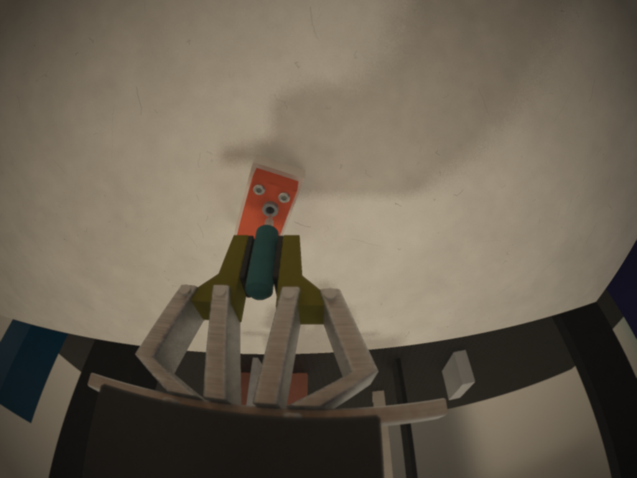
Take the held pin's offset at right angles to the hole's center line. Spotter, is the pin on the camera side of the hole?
Yes

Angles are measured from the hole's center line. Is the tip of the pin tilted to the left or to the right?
The tip is tilted to the left.

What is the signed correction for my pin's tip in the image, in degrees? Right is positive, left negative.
2.5°

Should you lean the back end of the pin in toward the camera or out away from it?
toward
